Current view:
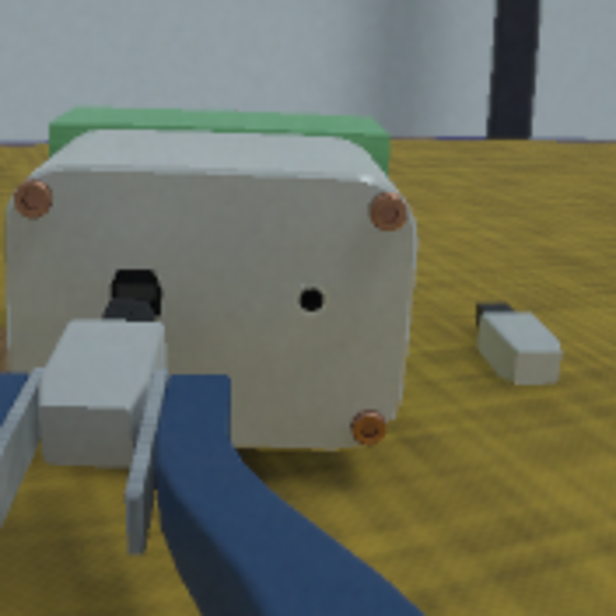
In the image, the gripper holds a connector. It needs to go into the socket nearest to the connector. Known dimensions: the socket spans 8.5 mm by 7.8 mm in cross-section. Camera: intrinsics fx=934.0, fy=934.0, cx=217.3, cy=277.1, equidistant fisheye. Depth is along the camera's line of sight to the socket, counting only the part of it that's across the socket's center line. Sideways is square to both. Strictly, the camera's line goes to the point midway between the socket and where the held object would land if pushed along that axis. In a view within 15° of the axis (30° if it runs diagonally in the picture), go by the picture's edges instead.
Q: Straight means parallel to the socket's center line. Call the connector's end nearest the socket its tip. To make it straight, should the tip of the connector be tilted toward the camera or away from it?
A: The tip should be tilted 4° away from the camera.
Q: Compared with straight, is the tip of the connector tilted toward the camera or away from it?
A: The tip is tilted 4° toward the camera.
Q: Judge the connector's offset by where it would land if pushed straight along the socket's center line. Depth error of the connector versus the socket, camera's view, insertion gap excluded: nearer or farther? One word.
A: farther
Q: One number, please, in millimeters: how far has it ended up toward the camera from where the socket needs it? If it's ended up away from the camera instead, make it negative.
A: -1 mm
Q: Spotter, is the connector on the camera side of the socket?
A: No
